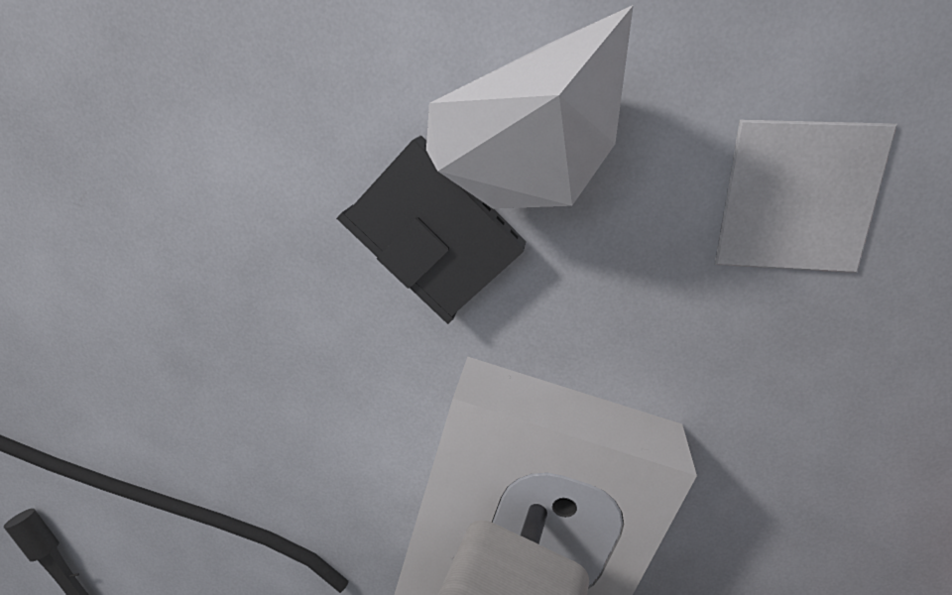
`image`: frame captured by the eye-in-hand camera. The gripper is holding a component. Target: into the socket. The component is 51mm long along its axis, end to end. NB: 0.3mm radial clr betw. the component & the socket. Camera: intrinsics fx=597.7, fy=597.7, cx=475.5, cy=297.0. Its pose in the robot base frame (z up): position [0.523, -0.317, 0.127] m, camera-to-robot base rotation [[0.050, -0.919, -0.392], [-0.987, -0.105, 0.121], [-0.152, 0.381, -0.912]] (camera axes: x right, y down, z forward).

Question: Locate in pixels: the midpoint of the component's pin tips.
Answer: (525, 538)
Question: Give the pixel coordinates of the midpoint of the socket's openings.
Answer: (551, 537)
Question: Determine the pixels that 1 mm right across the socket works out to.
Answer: 4.4
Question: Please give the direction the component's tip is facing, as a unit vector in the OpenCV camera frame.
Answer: [0.30, -0.36, 0.88]
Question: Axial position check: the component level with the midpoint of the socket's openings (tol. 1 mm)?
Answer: yes
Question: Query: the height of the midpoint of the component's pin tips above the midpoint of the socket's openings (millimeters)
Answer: 0.7 mm
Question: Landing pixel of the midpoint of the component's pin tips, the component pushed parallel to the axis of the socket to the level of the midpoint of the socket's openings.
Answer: (525, 536)
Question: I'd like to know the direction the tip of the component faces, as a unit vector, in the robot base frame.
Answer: [0.00, -0.15, -0.99]
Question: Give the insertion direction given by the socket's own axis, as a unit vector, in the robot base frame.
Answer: [0.00, 0.00, -1.00]
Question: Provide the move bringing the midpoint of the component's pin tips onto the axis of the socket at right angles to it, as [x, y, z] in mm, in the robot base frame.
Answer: [0.8, -6.0, 0.0]
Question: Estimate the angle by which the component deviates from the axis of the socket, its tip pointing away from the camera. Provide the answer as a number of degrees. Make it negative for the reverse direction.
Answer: 0
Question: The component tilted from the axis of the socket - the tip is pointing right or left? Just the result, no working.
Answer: right
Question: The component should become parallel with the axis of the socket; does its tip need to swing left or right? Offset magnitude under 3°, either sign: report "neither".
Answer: left
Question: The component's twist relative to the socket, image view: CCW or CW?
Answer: CW
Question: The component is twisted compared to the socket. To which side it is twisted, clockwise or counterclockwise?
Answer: Clockwise
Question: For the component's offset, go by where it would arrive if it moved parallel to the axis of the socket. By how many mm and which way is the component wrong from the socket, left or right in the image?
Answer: 6.0 mm left
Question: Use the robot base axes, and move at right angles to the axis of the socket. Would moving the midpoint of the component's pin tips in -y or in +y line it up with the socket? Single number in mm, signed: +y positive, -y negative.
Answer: -6.0
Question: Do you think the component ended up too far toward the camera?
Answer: No
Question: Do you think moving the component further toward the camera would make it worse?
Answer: No
